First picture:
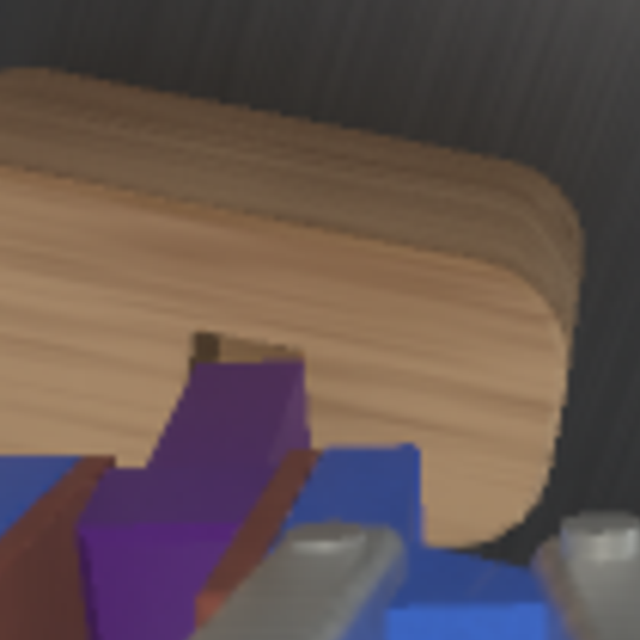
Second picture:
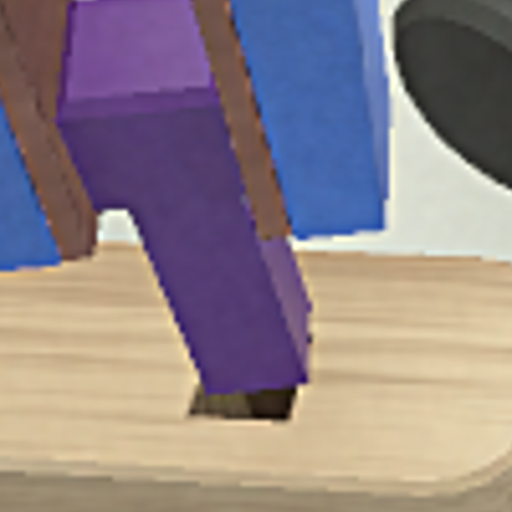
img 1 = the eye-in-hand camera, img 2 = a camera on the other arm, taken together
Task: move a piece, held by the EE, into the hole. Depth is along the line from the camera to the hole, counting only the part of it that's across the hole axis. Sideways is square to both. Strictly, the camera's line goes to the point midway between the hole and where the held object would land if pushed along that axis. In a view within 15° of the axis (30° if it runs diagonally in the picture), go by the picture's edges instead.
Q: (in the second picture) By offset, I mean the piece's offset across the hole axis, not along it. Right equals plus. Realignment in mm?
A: -2 mm
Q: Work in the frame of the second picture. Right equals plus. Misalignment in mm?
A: 2 mm
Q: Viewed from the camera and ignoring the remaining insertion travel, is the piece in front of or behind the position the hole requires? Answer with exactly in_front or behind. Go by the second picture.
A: in_front
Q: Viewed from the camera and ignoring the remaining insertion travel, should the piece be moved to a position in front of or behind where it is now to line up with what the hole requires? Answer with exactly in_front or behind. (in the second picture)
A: behind
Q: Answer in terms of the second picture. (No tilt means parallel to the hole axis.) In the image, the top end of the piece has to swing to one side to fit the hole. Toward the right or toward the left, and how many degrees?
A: Toward the left, 2°
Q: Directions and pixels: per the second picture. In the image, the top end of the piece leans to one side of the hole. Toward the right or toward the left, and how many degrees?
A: Toward the right, 2°
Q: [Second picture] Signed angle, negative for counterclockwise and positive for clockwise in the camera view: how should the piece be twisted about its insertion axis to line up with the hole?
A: 13°
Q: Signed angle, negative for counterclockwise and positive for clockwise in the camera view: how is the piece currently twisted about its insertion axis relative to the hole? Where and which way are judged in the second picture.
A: -13°
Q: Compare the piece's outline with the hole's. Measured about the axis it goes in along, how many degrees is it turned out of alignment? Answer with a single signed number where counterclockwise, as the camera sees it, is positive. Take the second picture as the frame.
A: +13 degrees
